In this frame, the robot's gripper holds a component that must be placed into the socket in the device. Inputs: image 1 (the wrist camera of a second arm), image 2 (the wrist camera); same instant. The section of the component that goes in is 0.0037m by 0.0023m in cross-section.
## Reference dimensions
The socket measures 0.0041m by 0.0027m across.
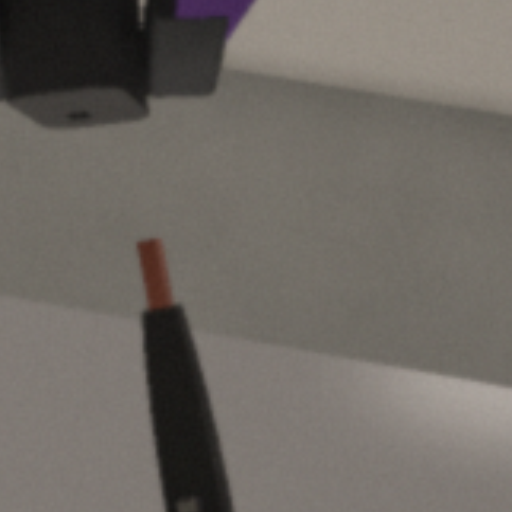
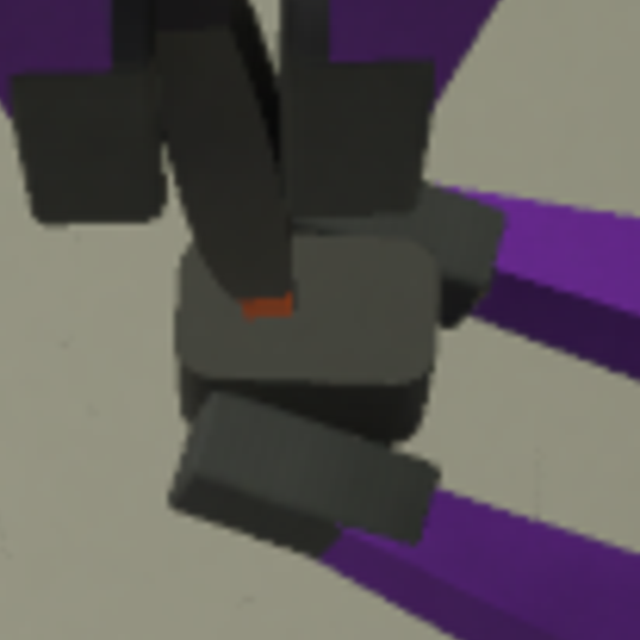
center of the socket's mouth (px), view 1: [79, 115]
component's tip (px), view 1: [149, 239]
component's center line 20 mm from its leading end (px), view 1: [180, 408]
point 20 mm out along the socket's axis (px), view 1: [91, 281]
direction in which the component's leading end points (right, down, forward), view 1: [-0.18, -0.98, 0.03]
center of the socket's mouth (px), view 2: [271, 294]
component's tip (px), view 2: [268, 304]
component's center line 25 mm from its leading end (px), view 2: [242, 197]
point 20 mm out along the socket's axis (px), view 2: [273, 195]
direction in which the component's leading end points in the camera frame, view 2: [0.15, 0.22, 0.96]
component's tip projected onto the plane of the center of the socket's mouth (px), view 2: [267, 374]
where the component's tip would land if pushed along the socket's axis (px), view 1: [138, 108]
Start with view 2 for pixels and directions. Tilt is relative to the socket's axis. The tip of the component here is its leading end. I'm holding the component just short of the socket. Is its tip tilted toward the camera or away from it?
Away from the camera.
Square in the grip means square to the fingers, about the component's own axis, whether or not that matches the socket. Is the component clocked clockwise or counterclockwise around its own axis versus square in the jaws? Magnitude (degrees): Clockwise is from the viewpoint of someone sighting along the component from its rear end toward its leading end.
Can't tell exactly from this view: somewhere between 12 degrees clockwise and 21 degrees counterclockwise. I'd look again from closer, or from another side.
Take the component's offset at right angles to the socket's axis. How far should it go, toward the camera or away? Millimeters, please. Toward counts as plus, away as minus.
-7.3 mm
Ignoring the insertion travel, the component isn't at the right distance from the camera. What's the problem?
It's too close to the camera.
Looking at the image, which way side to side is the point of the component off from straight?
Right
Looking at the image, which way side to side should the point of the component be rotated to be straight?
Left
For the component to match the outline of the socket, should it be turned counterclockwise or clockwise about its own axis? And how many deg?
Unclear from this view: probably between 18 degrees clockwise and 15 degrees counterclockwise. I'd look again from closer, or from another side.
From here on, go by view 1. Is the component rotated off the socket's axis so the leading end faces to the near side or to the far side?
near side
